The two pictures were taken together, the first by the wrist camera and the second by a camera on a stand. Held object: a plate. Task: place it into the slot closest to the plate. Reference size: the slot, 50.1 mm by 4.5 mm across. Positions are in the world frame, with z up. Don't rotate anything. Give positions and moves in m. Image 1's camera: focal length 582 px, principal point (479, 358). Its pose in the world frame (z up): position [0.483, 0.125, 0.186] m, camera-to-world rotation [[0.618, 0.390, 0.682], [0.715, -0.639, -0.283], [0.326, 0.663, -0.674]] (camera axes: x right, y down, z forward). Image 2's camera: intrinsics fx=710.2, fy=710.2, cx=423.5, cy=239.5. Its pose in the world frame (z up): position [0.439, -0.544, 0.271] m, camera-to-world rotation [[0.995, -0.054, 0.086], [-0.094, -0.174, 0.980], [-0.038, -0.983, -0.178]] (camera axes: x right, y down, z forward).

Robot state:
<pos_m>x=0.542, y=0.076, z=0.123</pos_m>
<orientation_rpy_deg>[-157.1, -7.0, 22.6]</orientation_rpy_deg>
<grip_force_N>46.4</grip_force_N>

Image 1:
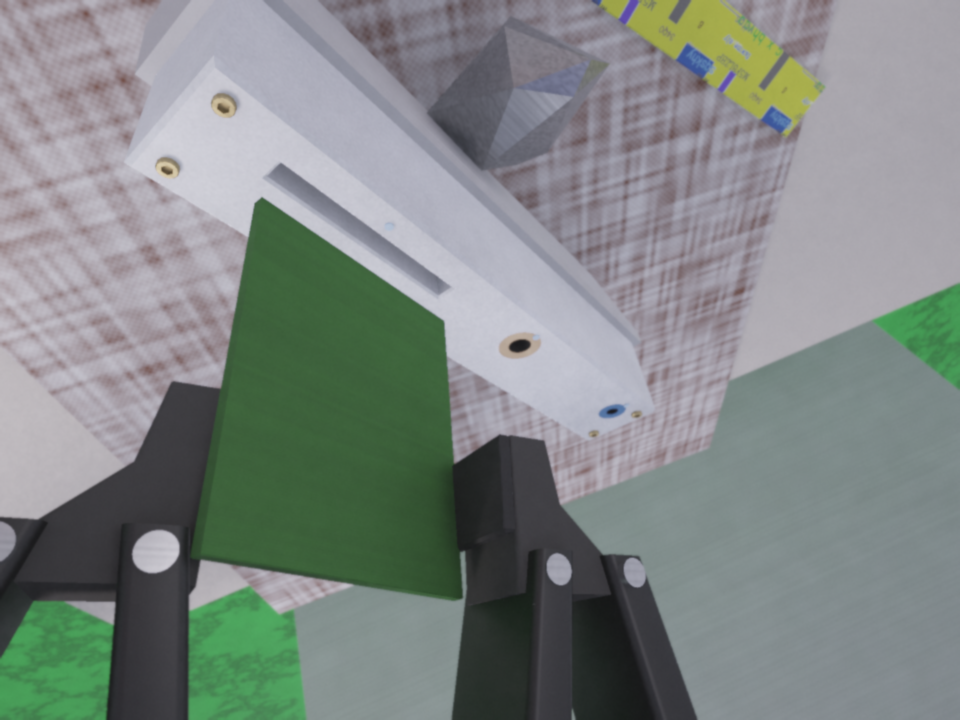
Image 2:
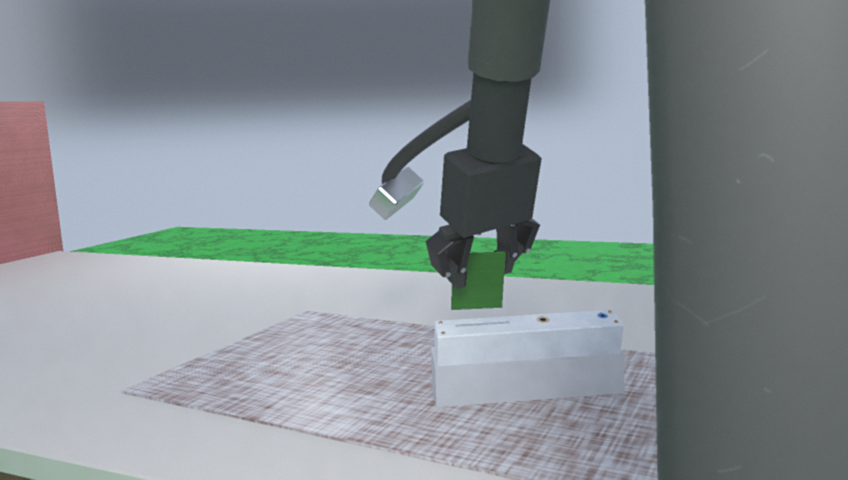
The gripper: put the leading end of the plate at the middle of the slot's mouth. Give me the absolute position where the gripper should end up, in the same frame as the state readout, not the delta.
x=0.547, y=0.077, z=0.108
